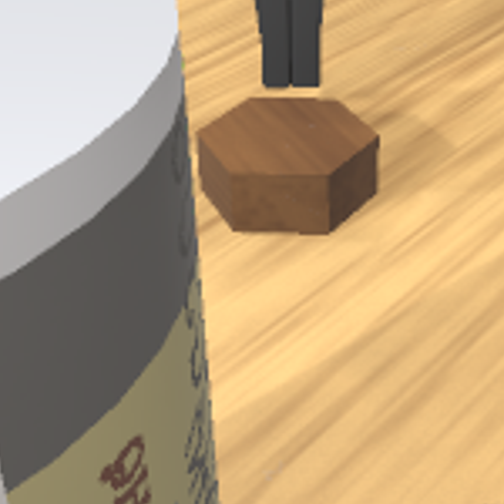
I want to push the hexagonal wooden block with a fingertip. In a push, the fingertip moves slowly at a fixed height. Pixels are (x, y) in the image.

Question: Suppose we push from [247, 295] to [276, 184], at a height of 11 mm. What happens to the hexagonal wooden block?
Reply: It slides along with almost no turn.

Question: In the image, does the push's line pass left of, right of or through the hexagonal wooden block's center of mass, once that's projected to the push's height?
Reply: Through it

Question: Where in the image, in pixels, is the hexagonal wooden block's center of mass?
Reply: [287, 162]

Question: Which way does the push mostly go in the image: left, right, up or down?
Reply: up
